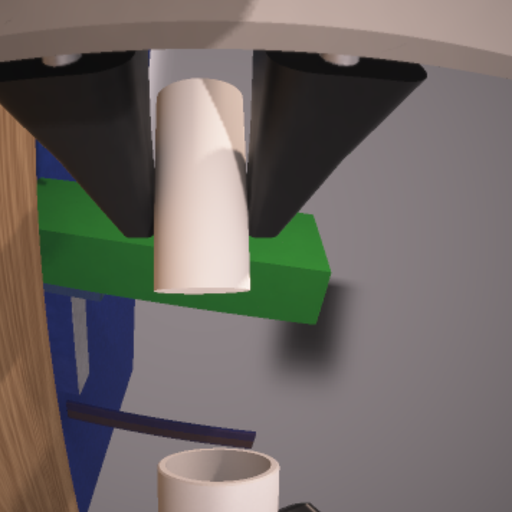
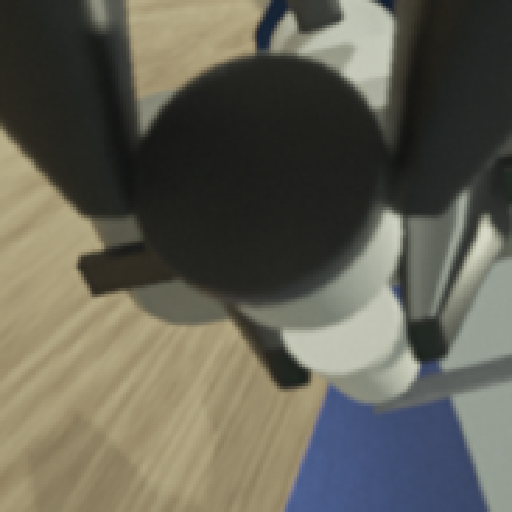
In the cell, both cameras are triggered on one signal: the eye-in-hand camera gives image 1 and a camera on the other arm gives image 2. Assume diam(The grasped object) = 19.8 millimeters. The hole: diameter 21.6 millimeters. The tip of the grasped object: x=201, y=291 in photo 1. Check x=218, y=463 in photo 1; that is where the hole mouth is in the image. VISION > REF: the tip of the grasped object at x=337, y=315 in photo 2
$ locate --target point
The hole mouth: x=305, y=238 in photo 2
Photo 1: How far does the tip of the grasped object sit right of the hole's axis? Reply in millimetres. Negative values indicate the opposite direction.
-3

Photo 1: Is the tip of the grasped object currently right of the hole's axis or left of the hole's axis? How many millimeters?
Left, 3 mm

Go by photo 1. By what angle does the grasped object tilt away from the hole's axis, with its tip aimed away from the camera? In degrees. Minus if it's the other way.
1

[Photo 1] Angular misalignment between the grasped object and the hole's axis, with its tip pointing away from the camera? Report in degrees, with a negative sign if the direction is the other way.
1

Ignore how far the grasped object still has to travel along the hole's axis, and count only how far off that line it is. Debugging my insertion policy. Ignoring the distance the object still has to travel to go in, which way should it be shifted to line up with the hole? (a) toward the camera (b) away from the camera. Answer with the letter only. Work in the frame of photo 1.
a

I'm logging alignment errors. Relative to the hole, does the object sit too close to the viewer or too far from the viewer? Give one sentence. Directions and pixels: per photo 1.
It sits too far from the viewer.

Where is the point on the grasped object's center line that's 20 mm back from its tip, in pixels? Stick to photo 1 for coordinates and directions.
x=200, y=196

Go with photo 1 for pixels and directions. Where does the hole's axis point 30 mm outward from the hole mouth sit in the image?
x=217, y=320

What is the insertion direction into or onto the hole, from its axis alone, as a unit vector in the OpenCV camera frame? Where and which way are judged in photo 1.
[0.00, 0.98, -0.19]

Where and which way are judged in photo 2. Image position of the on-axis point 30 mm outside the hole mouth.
x=347, y=295

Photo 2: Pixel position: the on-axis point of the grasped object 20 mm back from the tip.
x=356, y=337

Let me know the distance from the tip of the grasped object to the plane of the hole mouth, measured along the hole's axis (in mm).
36 mm

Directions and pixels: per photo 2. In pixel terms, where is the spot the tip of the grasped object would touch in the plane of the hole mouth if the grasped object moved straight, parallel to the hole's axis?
x=283, y=253

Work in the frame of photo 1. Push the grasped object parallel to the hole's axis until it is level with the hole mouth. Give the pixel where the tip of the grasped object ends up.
x=202, y=462

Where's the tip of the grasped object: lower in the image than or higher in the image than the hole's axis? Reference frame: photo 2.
Lower

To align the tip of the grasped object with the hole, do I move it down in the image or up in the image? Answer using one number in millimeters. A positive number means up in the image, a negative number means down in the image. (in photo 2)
2
